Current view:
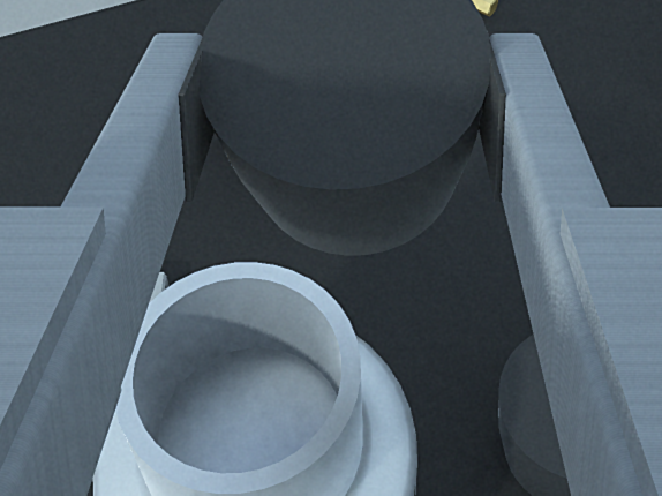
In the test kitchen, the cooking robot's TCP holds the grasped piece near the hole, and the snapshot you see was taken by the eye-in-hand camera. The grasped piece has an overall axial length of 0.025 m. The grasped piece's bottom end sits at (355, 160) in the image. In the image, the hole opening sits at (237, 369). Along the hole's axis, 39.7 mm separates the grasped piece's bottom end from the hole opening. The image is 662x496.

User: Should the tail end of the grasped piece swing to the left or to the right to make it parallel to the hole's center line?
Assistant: right

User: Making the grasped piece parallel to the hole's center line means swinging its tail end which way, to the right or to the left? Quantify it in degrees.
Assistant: right, 3°

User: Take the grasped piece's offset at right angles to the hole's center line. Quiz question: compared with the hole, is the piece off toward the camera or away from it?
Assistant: Away from it

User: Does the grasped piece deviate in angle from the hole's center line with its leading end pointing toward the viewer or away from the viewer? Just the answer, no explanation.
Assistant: away

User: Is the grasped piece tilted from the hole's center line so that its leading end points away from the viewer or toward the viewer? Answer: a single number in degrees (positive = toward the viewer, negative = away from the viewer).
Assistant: -7

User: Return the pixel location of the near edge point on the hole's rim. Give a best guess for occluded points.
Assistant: (245, 471)

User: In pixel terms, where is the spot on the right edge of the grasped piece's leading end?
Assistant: (456, 144)

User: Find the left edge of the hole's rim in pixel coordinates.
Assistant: (132, 384)

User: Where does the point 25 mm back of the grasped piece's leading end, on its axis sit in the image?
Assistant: (343, 59)

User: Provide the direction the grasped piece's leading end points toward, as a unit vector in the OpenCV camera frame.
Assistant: [0.05, 0.53, 0.84]

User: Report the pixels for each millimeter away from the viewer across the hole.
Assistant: 5.9

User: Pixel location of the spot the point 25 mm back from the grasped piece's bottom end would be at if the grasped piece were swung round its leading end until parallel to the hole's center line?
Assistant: (352, 36)

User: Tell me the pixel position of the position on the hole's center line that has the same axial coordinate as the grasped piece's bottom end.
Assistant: (207, 234)

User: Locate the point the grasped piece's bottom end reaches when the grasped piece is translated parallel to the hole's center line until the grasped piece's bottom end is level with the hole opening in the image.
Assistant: (360, 302)
